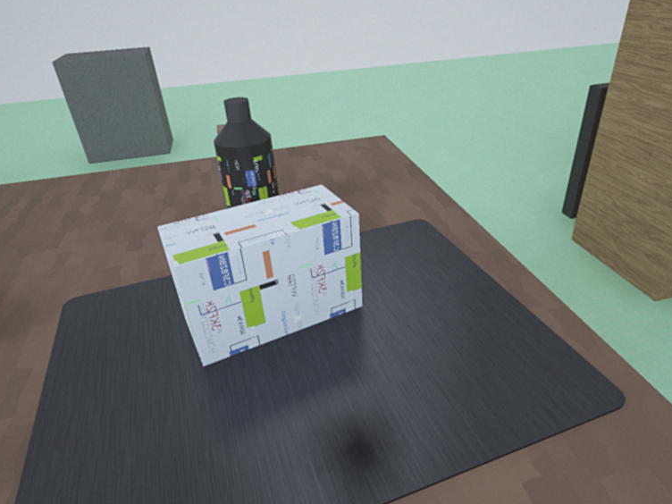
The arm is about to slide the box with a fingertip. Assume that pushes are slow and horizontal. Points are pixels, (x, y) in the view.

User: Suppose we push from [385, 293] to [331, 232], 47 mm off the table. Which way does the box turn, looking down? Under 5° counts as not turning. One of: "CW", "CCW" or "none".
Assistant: CCW
